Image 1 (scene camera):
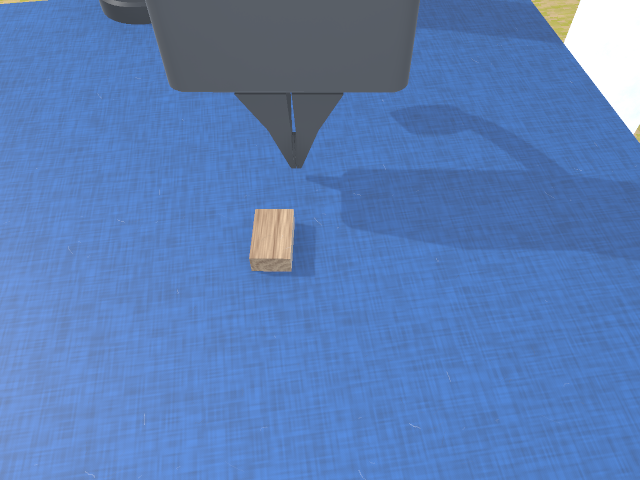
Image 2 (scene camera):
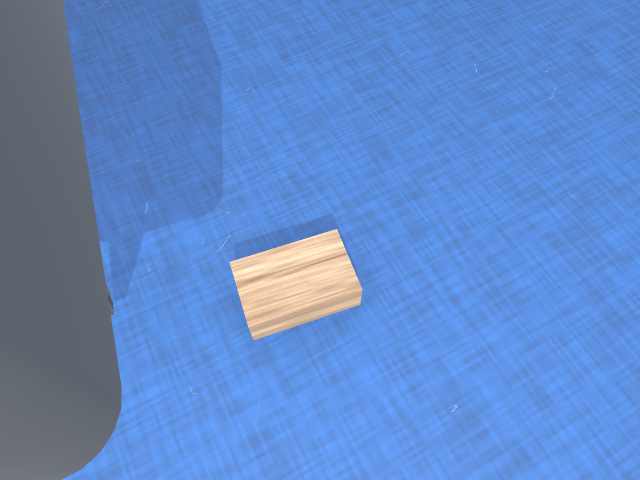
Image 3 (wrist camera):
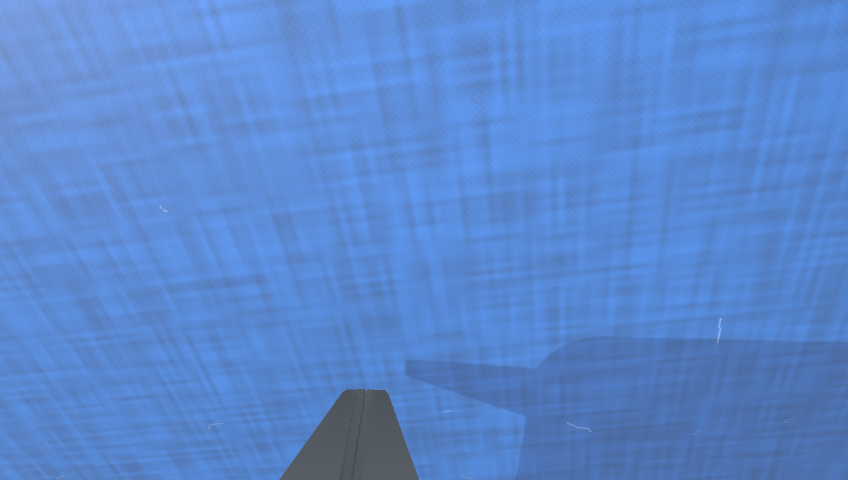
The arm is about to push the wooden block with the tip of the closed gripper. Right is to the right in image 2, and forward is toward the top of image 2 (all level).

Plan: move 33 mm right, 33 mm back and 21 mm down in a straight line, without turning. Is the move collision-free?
No
